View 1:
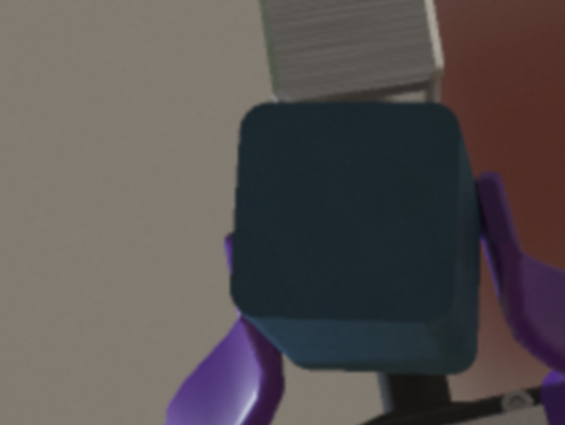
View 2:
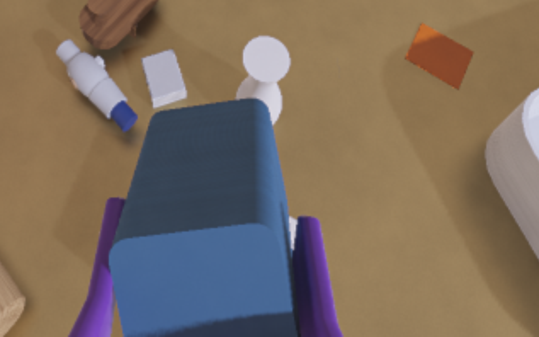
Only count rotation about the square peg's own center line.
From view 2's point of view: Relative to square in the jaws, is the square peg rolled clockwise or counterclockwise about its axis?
counterclockwise
